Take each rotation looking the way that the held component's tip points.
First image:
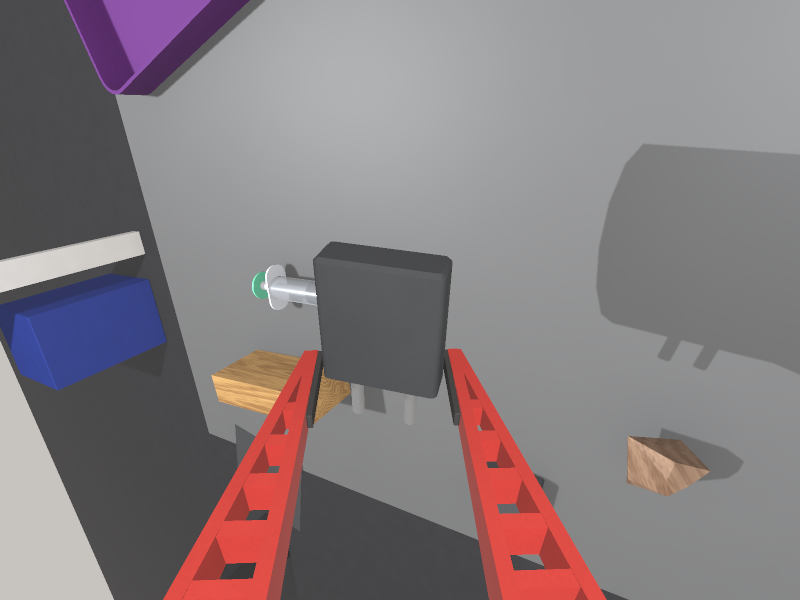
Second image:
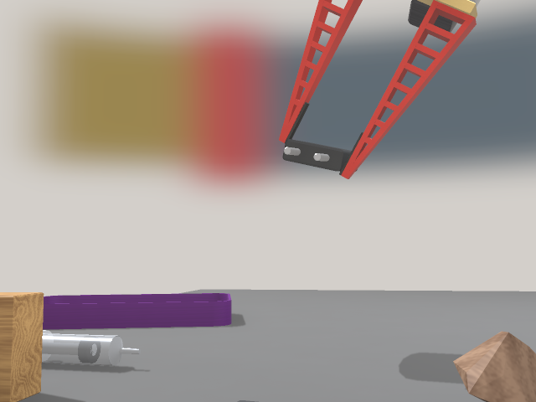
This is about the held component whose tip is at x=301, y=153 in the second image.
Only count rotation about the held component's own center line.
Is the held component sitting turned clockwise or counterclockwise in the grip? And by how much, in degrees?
clockwise, 17°
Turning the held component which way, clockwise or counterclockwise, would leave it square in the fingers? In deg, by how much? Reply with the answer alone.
counterclockwise, 17°
